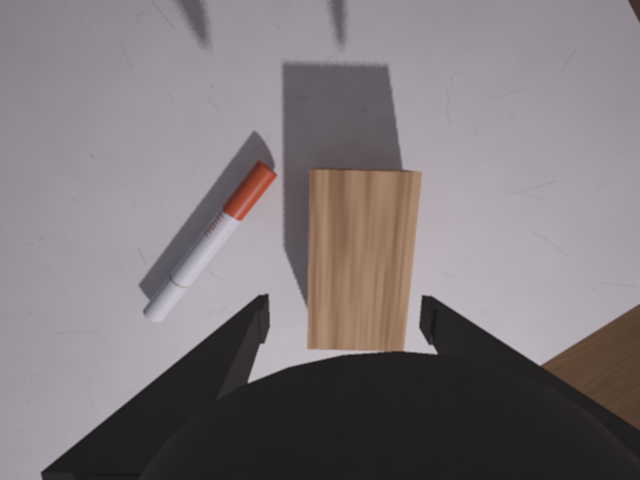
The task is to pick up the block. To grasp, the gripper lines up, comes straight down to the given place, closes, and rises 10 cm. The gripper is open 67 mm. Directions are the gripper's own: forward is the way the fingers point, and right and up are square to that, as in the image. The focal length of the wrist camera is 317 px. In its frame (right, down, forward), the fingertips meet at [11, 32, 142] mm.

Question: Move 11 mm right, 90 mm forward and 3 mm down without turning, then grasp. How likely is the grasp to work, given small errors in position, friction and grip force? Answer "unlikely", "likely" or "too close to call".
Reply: too close to call

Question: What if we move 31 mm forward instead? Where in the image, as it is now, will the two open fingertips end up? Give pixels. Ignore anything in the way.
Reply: [279, 283] and [402, 284]

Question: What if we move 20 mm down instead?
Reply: [271, 349] and [416, 351]

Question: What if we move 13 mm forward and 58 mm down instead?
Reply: [277, 397] and [403, 398]

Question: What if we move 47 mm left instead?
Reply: [165, 309] and [314, 310]
